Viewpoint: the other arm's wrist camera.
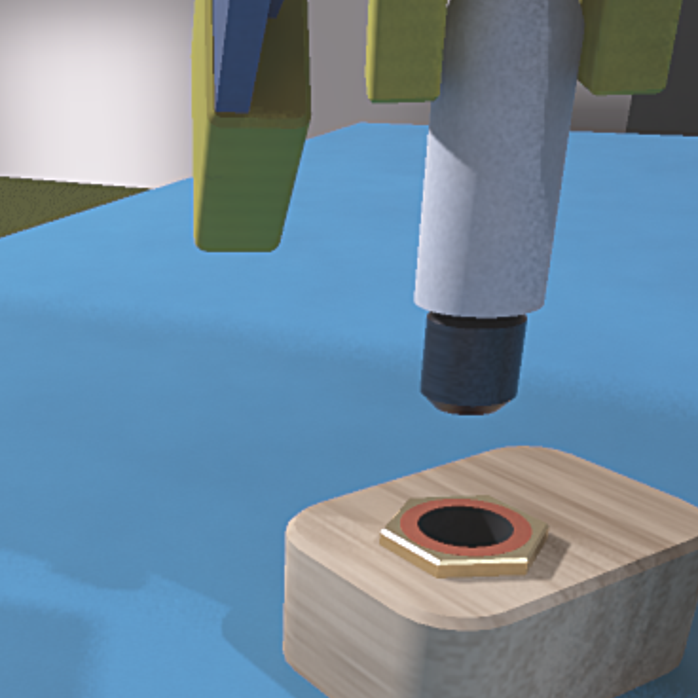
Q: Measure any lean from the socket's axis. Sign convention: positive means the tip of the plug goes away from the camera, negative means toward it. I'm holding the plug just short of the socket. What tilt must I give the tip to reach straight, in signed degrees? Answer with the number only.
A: 2
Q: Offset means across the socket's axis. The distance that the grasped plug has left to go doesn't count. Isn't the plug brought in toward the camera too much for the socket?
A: No
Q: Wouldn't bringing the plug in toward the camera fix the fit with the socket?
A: Yes
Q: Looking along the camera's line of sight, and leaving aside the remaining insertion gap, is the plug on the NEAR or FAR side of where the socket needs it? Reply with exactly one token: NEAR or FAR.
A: FAR
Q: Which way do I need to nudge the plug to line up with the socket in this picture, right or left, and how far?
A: Right, 2 mm
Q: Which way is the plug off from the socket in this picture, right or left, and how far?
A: Left, 2 mm
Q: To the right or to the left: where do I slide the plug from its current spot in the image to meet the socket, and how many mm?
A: To the right, 2 mm
